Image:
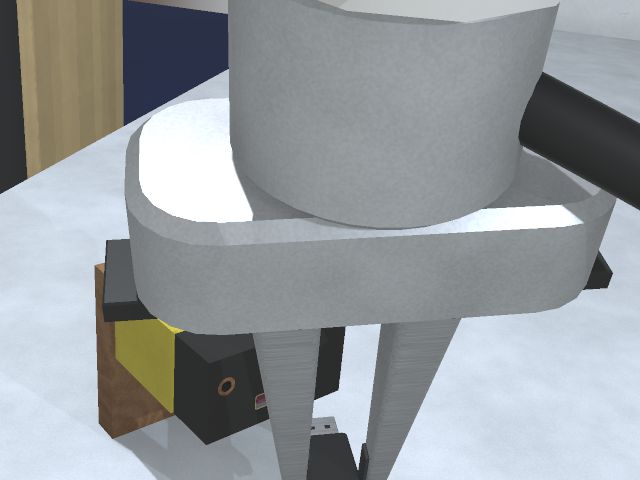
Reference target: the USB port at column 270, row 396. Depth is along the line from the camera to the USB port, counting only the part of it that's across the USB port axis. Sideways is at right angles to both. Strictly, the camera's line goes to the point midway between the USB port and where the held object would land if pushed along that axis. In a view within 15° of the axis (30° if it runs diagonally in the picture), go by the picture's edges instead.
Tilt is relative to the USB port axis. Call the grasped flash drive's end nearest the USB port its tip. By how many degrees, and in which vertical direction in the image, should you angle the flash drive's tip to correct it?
21° down
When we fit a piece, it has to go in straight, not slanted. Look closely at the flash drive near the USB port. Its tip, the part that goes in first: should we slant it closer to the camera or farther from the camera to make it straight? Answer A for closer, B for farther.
A
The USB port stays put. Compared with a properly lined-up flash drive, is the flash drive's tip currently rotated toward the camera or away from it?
The tip is rotated 22° away from the camera.
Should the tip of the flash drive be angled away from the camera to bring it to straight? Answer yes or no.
no
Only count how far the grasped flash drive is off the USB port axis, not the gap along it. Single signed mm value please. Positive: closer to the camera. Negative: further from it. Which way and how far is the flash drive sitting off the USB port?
-14.1
